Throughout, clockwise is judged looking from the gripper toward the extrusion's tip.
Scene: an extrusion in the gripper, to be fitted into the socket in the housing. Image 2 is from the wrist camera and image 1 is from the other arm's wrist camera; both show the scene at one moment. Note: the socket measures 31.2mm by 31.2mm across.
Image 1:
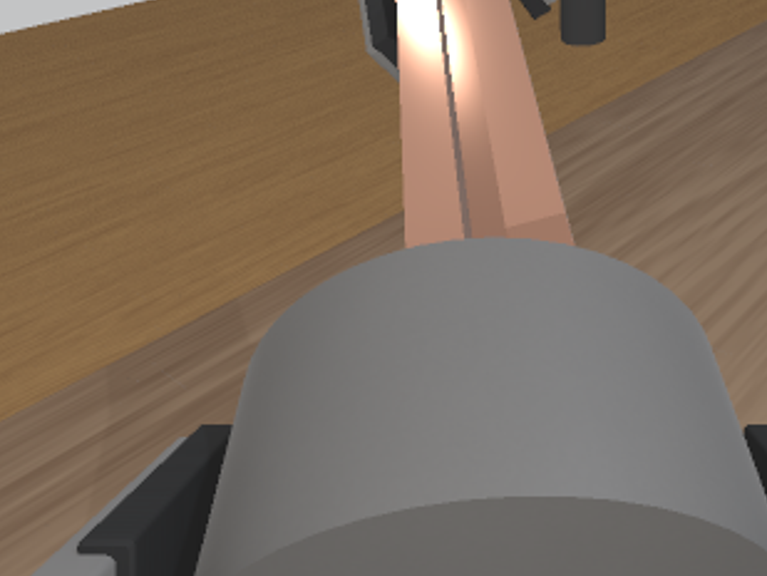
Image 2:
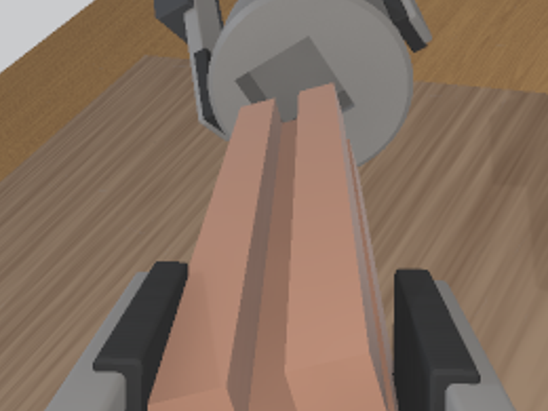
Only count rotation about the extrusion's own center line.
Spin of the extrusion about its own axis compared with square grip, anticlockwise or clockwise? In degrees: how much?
anticlockwise, 16.9 degrees
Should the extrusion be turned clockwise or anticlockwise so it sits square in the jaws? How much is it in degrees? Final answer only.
clockwise, 16.9 degrees
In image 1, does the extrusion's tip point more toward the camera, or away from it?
toward
